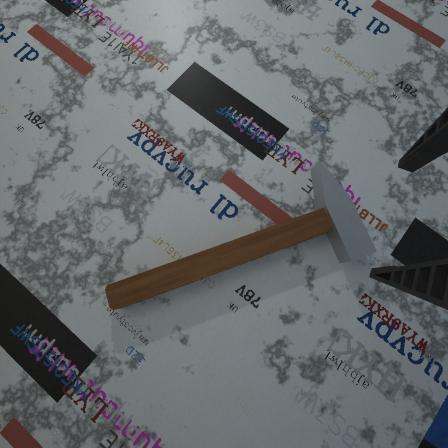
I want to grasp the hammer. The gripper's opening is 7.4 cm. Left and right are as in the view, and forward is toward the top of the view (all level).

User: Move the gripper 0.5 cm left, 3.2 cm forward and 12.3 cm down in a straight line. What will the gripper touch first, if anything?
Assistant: The hammer
